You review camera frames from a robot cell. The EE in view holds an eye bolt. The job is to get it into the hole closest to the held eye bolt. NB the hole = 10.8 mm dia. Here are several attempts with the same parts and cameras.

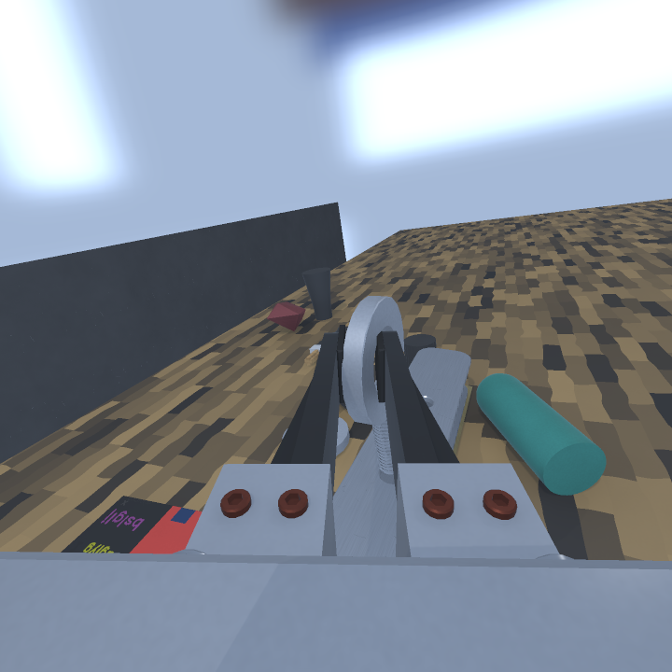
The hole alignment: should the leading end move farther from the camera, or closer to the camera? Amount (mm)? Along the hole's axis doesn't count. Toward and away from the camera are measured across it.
8 mm farther

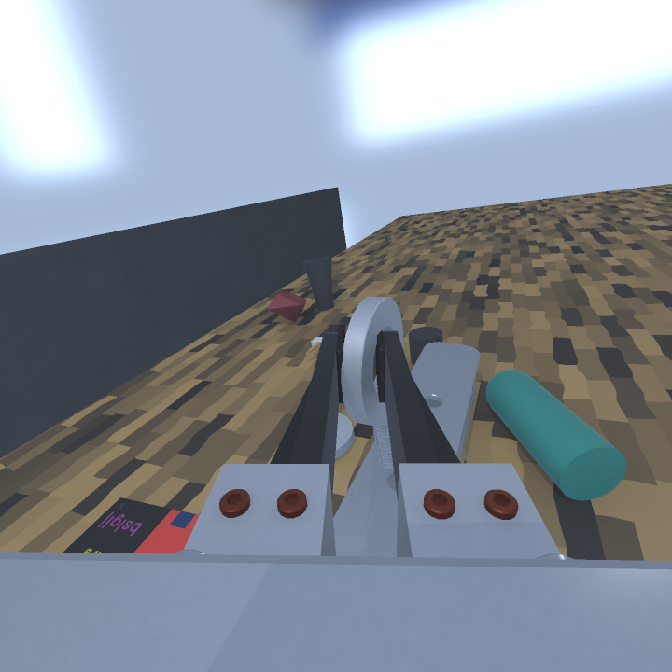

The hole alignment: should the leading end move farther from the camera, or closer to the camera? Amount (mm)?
2 mm closer

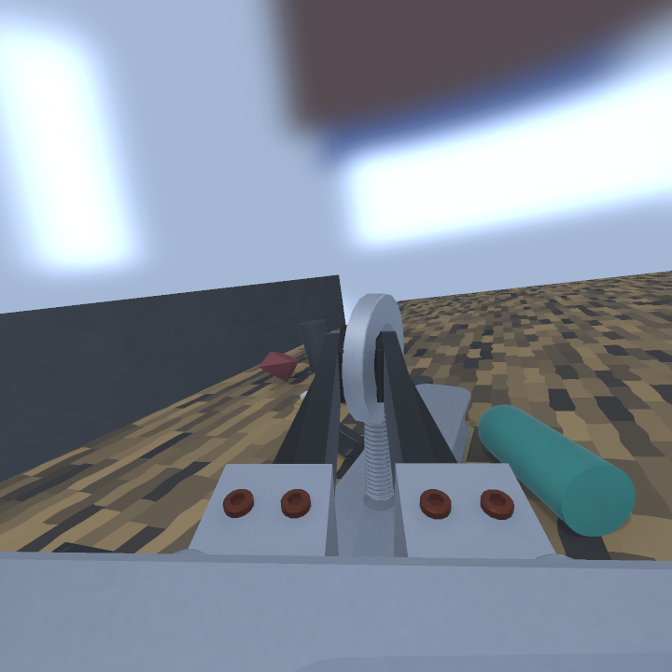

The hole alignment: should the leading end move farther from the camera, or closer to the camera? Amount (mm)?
0 mm

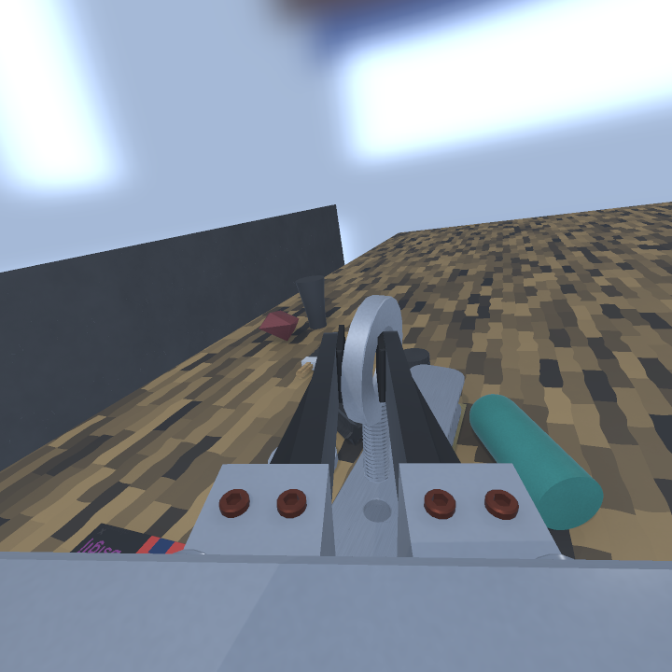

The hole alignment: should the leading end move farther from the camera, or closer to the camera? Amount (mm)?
0 mm

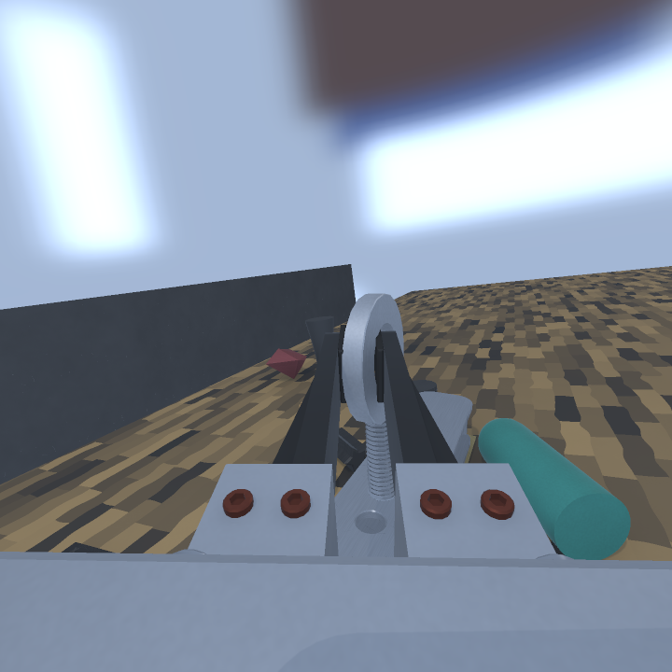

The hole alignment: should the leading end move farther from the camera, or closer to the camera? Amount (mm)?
0 mm

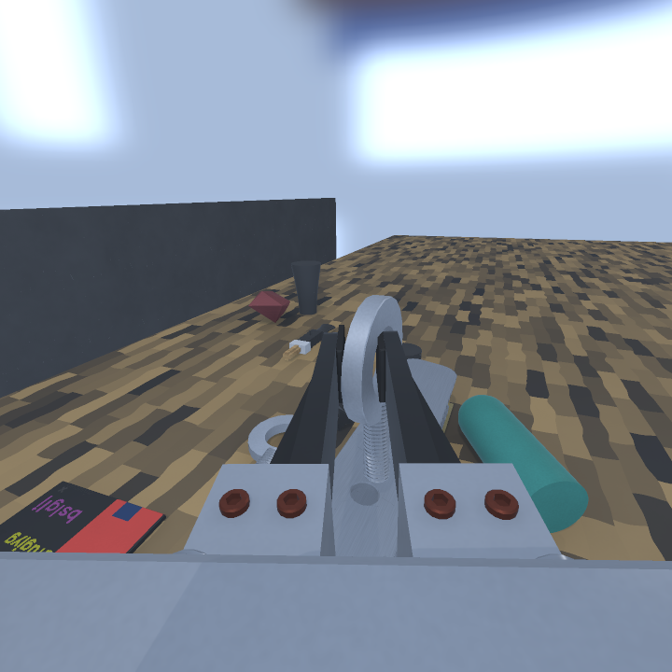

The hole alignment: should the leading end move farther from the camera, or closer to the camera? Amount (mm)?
2 mm closer

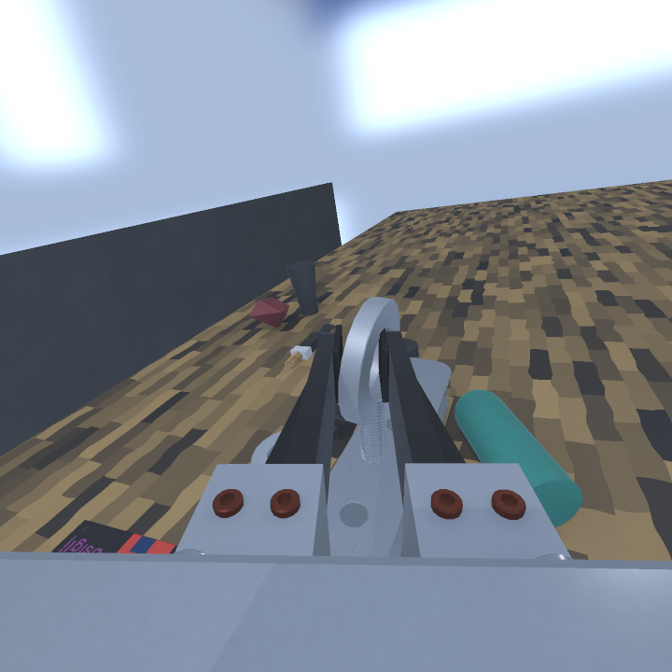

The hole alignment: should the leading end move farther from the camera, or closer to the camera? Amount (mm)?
13 mm closer

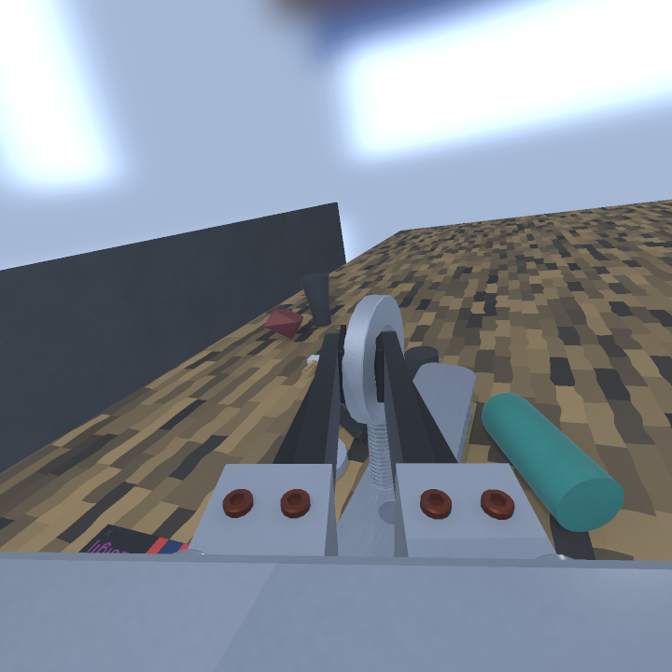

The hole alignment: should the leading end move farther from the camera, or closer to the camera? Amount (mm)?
2 mm farther
